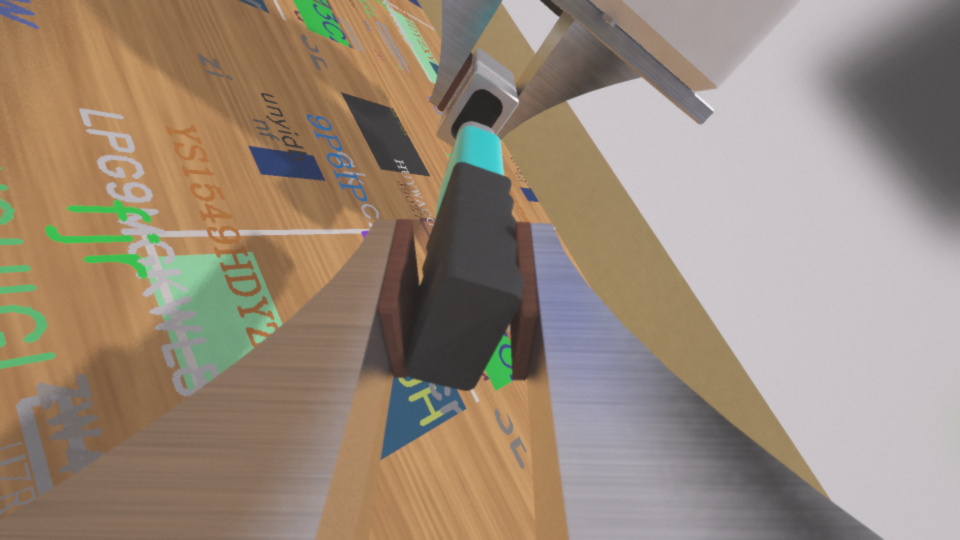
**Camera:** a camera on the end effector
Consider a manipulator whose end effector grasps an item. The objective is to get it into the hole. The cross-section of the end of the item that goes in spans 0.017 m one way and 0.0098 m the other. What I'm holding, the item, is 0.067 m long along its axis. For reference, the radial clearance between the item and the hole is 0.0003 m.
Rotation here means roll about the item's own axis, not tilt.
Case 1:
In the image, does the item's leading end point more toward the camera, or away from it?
away
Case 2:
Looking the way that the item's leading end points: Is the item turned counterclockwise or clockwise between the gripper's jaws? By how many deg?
clockwise, 19°
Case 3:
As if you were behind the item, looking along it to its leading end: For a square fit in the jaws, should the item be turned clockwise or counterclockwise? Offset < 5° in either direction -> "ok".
counterclockwise
